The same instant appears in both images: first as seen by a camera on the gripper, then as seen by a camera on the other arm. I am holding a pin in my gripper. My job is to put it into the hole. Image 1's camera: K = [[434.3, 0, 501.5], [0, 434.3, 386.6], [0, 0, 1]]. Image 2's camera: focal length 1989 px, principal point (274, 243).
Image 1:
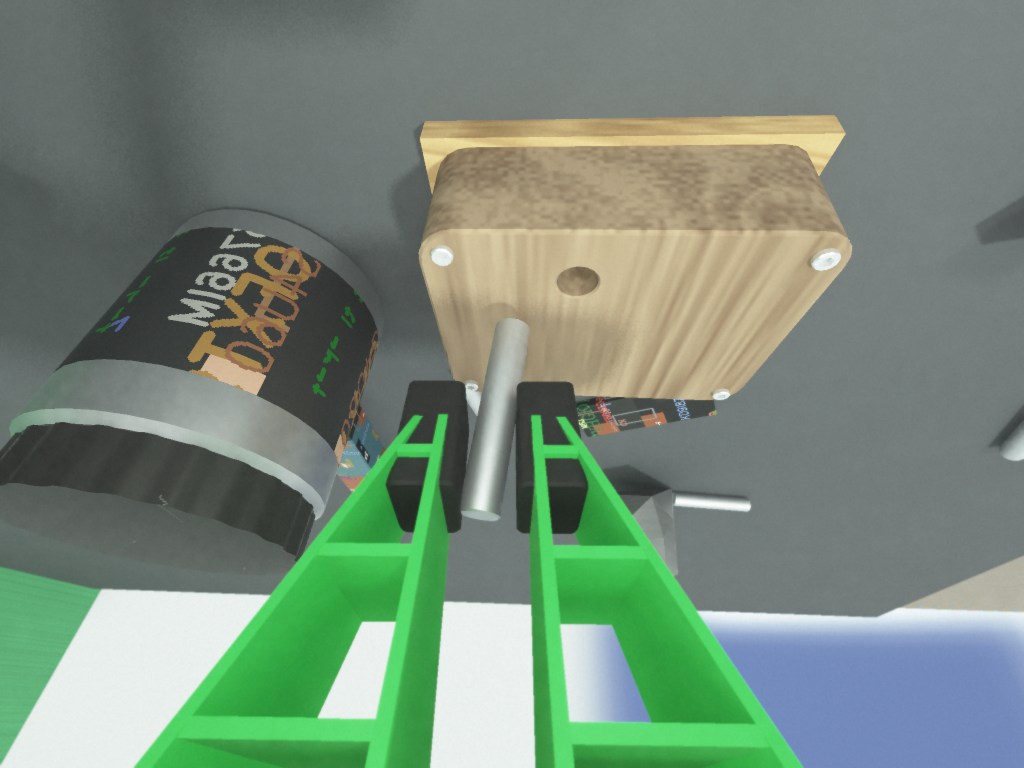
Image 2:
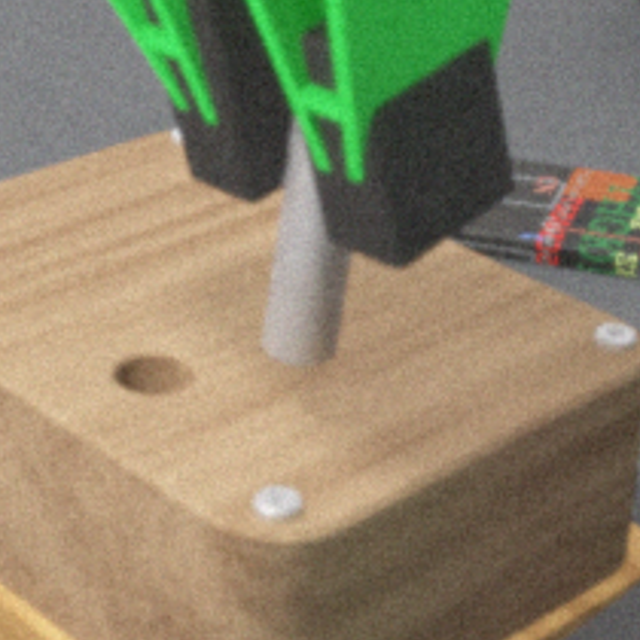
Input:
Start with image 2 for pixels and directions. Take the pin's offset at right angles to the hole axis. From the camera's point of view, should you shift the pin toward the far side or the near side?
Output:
The far side
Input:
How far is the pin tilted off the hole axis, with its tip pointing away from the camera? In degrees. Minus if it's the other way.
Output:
+2
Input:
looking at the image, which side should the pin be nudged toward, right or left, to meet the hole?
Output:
left
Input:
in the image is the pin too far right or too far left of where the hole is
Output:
too far right
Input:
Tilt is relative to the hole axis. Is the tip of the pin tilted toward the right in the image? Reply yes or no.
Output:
no
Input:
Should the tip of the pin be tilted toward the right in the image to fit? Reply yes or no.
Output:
yes
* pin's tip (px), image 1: (513, 327)
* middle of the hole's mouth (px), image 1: (577, 283)
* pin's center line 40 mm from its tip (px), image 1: (480, 508)
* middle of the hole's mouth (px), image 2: (155, 372)
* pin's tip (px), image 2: (299, 348)
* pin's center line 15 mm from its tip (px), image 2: (318, 220)
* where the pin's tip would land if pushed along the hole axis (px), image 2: (297, 397)
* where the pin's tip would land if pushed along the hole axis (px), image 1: (514, 307)
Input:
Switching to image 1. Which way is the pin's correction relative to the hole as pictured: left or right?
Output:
Right
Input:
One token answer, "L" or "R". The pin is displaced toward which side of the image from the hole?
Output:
L
